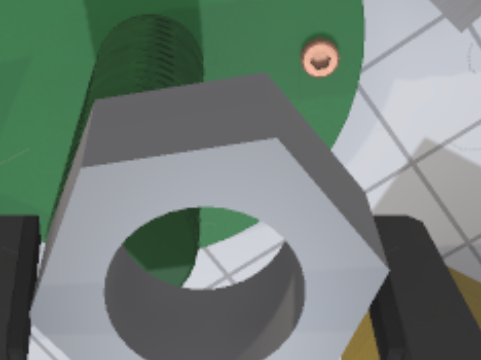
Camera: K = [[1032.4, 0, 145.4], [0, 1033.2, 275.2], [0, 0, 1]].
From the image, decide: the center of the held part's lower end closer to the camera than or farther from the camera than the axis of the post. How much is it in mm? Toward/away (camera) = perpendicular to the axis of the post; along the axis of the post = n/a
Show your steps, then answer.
Leading end at [202, 214], post at [121, 248]
Gap along the axis ≈ 7.4 mm
Pushed straight on, it lands at [203, 185]
Its miss has a component of 70.2 px closer to the camera
Scale that way ≈ 7.12 px/mm
Offset = 70.2 / 7.12 = 9.9 mm
Final answer: Closer, 9.9 mm
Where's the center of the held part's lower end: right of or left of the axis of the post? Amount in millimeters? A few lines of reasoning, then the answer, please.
Leading end at [202, 214], post at [121, 248]
Gap along the axis ≈ 7.4 mm
Pushed straight on, it lands at [203, 185]
Its miss has a component of 75.6 px right
Scale that way ≈ 8.09 px/mm
Offset = 75.6 / 8.09 = 9.3 mm
Final answer: Right, 9.3 mm
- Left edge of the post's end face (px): [50, 241]
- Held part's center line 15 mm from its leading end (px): [204, 285]
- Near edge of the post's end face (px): [126, 184]
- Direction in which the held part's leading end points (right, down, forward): [0.04, -0.53, 0.85]
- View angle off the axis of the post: 30°
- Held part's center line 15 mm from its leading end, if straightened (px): [201, 284]
